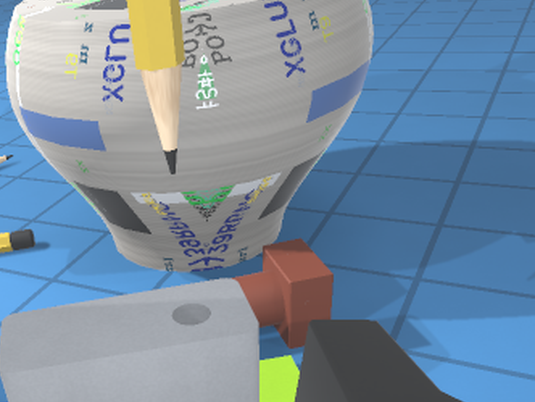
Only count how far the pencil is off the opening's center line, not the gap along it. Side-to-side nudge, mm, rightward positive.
1.2 mm

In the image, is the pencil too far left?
Yes

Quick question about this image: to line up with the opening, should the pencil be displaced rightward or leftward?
It should be displaced rightward.

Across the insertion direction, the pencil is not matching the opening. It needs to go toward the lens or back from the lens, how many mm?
Back from the lens, 8.2 mm.

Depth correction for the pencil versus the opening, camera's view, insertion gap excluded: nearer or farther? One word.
farther
